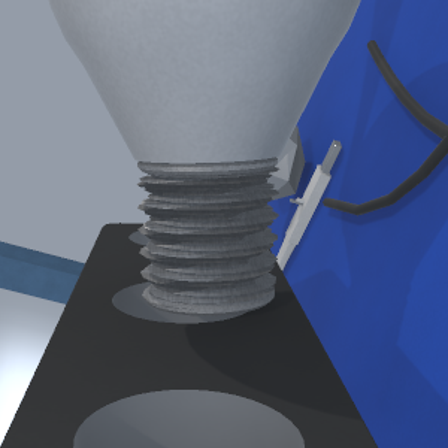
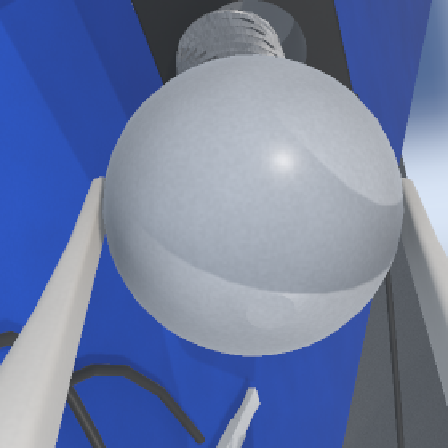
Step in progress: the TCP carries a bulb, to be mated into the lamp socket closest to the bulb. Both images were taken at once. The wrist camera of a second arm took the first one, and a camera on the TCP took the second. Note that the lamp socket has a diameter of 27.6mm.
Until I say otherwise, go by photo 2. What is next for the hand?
Swing the bulb's rear end 3° to the left, pivoting on its leading end. Shift the bulb 5.1 mm to the right. Then push it straight in.

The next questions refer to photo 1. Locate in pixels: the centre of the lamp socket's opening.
[183, 299]

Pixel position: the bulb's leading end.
[209, 297]

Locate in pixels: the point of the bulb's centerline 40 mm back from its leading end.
[206, 70]

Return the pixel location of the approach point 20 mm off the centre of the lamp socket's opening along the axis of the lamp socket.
[184, 194]

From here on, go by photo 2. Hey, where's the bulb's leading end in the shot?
[228, 56]

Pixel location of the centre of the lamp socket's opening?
[249, 54]

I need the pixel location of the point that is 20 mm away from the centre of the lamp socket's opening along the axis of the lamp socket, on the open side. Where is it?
[254, 94]

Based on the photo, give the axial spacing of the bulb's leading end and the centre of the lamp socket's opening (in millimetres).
0.8 mm

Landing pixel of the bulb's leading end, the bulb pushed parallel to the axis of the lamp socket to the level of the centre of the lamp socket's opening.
[228, 55]

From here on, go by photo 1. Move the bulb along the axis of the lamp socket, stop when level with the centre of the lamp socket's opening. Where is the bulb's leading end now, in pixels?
[209, 301]

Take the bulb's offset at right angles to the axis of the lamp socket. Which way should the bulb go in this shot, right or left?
It should go left.
